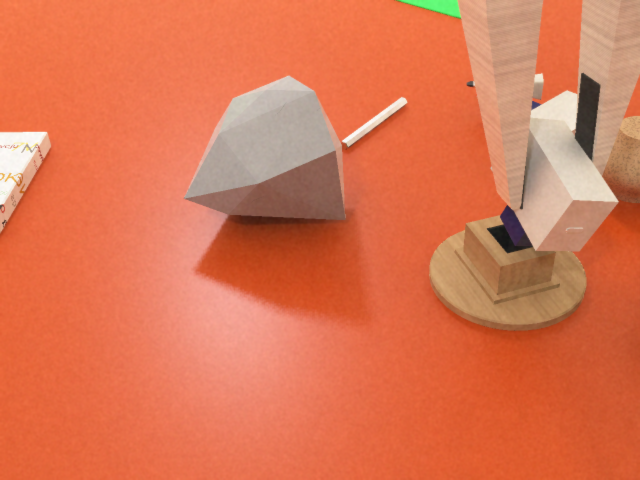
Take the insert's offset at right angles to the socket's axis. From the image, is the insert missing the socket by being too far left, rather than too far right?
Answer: No
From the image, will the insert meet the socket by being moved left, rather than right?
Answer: Yes
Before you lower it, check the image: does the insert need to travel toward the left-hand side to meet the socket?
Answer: Yes
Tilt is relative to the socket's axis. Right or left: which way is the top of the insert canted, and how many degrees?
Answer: Right, 21.3 degrees
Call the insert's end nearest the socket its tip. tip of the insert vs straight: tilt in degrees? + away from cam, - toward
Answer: +2.8°
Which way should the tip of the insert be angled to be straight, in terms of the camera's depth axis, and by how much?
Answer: Toward the camera, 2.8°
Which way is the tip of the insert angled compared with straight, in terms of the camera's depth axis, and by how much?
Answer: Away from the camera, 2.8°
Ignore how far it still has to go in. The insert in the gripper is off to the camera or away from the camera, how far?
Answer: To the camera, 2.9 mm.
